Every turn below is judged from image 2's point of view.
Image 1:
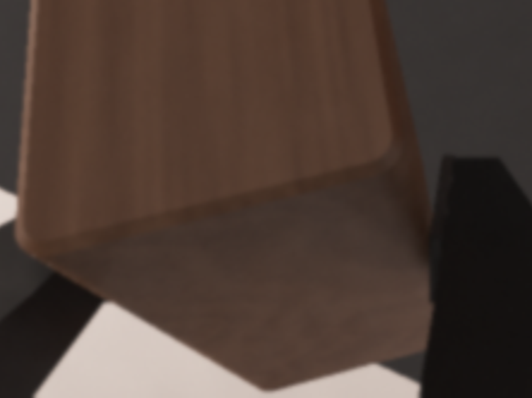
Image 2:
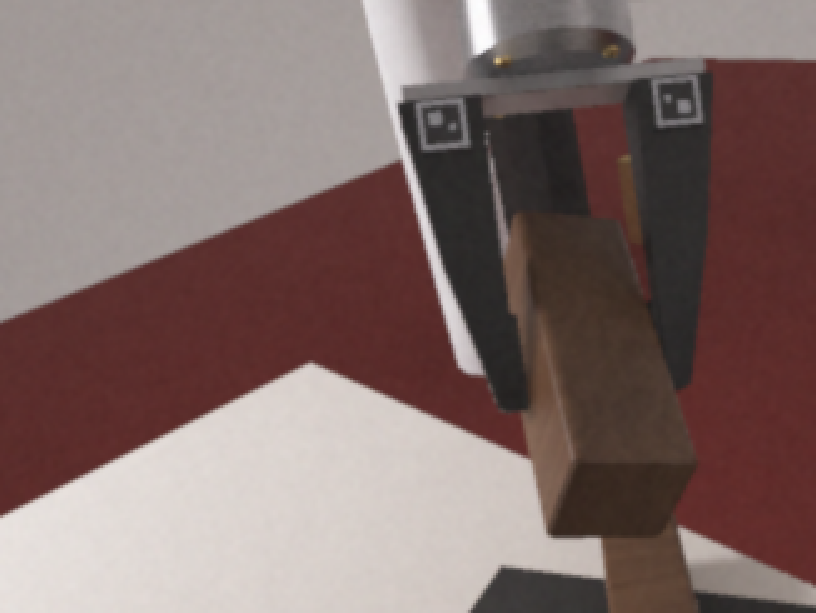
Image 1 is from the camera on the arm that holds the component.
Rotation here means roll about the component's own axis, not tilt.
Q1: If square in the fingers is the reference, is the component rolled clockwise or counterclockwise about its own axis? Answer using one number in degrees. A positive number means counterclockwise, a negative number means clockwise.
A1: -14

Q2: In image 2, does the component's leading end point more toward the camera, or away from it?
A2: Toward

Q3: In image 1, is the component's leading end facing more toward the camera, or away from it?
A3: Away
